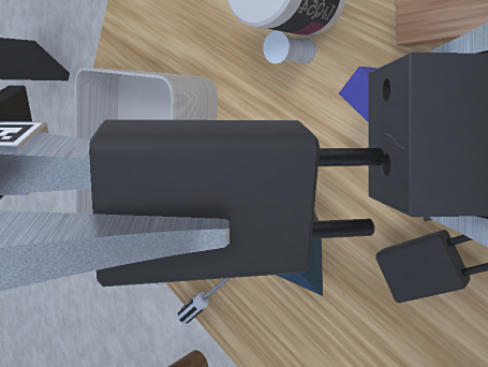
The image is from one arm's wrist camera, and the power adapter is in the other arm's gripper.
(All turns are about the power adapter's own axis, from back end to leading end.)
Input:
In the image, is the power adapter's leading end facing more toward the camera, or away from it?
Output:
away
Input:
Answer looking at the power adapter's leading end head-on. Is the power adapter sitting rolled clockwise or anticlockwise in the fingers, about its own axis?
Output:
clockwise
